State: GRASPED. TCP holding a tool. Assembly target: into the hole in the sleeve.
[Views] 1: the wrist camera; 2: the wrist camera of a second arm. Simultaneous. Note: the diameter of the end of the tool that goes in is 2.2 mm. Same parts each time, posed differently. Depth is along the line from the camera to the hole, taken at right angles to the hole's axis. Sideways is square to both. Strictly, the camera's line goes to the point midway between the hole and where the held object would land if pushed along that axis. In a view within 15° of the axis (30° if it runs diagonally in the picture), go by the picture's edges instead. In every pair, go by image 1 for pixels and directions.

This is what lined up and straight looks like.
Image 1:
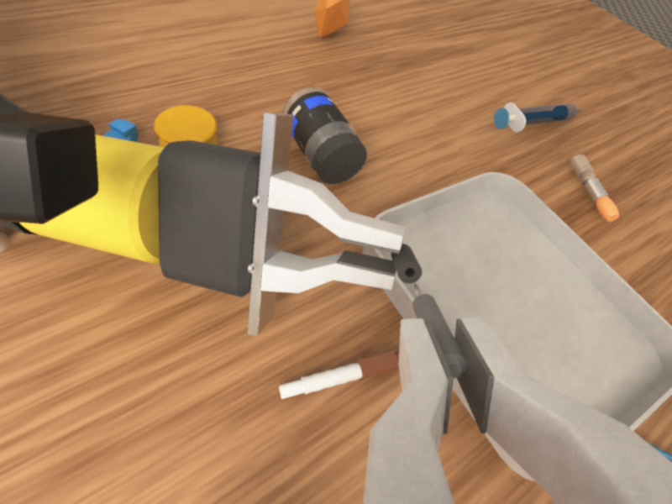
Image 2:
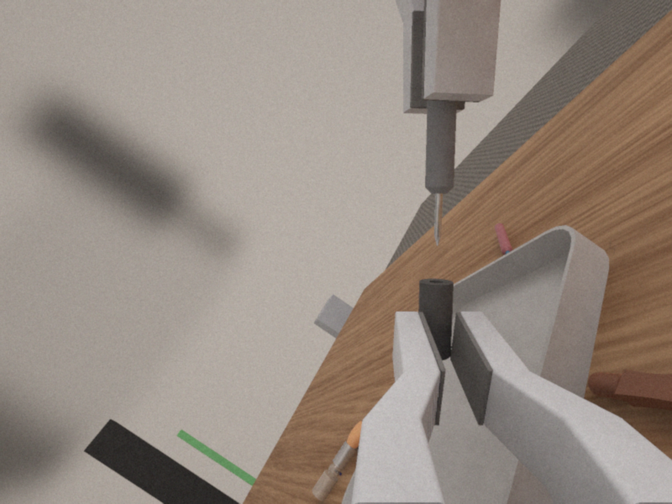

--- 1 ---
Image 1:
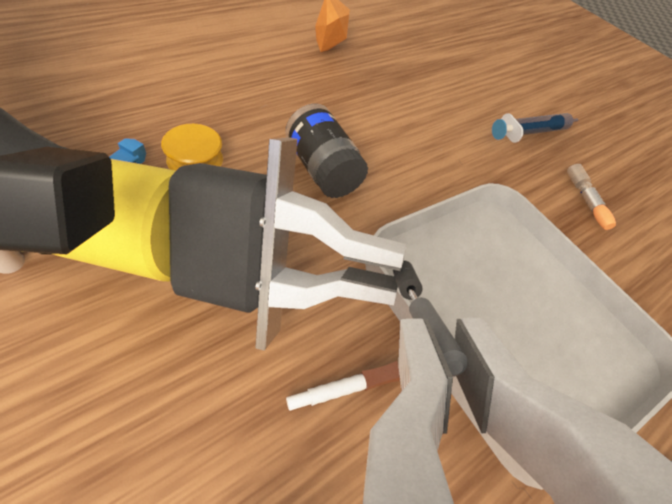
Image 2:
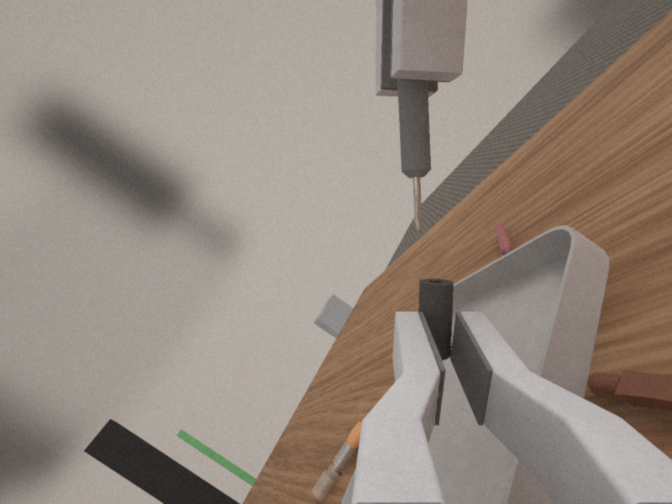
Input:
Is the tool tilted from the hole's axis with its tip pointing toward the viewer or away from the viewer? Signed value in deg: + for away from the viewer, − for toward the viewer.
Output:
+2
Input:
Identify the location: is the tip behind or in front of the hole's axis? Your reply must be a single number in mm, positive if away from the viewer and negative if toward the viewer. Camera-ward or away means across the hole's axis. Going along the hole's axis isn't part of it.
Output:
-8.4

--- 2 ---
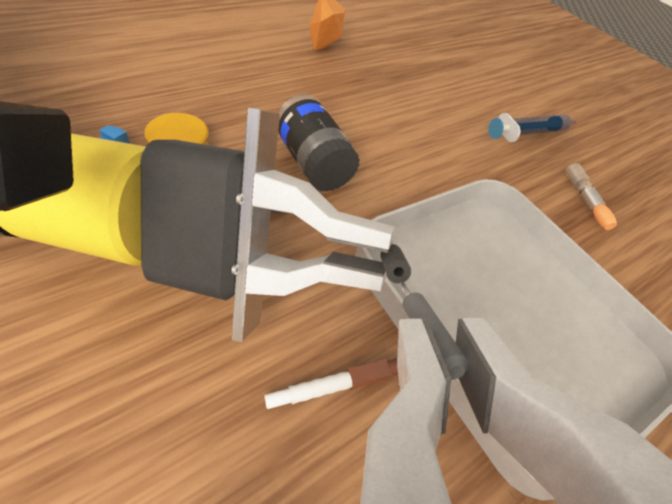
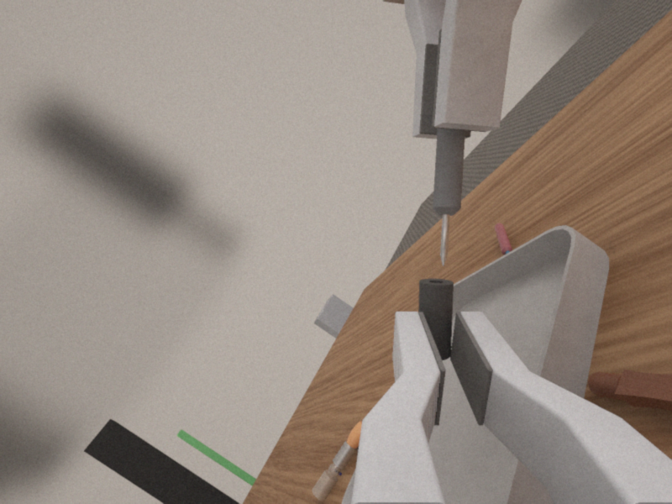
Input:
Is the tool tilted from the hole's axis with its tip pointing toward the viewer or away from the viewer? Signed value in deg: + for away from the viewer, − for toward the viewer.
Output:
-7
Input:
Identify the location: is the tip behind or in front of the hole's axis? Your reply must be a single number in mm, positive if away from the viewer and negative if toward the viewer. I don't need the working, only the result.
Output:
+1.9

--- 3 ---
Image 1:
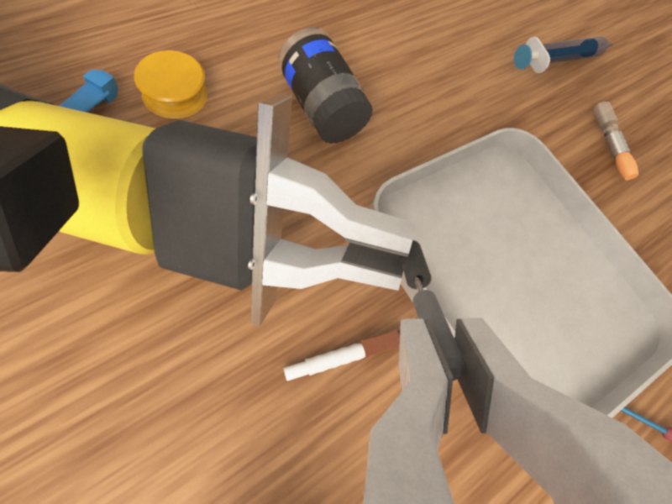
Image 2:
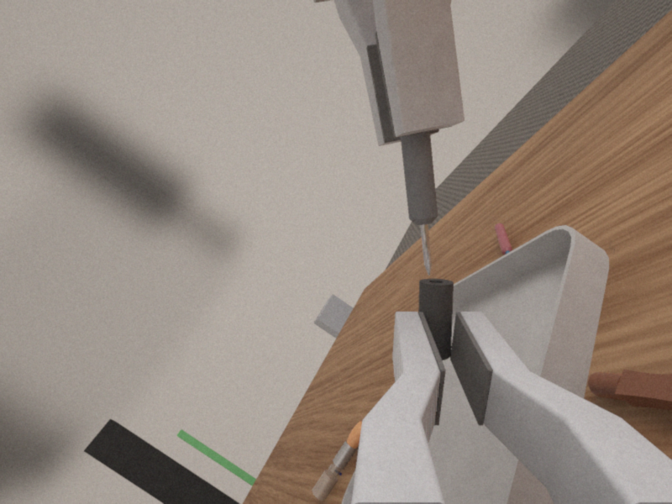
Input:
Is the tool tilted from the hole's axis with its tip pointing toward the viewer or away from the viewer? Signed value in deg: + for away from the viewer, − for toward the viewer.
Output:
+7
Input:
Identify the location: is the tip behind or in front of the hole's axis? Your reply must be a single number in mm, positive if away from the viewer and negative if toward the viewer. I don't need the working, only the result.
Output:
-3.7

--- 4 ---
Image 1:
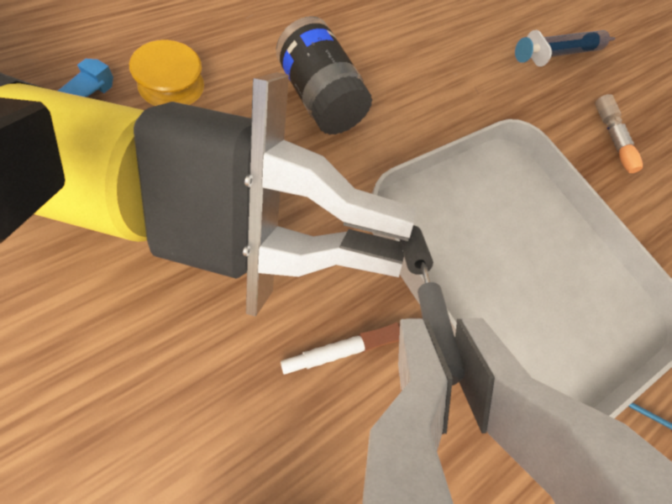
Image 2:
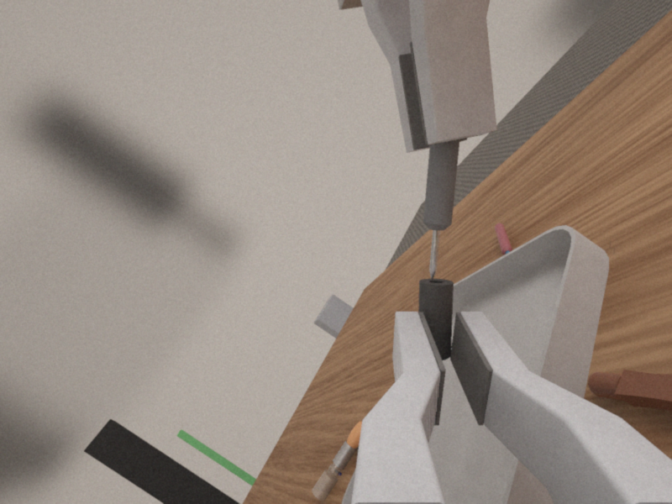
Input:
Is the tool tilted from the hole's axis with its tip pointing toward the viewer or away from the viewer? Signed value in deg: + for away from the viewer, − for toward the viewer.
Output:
-1
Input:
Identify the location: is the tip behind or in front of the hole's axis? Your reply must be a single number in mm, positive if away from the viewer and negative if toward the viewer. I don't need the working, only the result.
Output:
-0.7

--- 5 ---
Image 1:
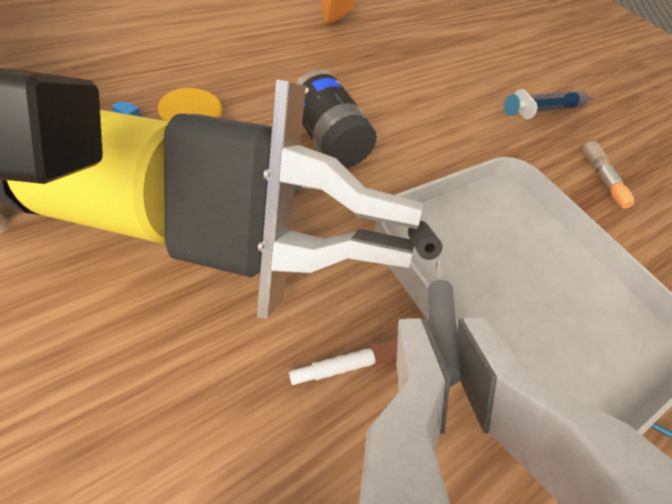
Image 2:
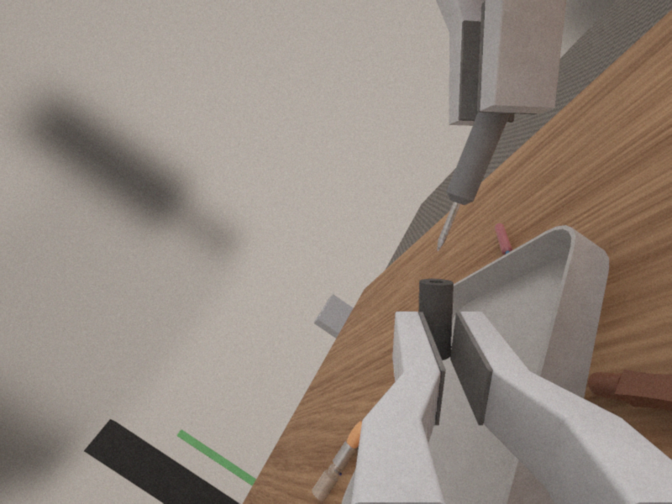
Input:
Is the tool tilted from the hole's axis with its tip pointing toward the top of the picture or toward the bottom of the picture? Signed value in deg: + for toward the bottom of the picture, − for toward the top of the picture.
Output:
-17
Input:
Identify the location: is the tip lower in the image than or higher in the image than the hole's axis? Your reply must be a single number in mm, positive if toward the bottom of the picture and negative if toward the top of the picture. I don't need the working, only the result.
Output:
+0.6
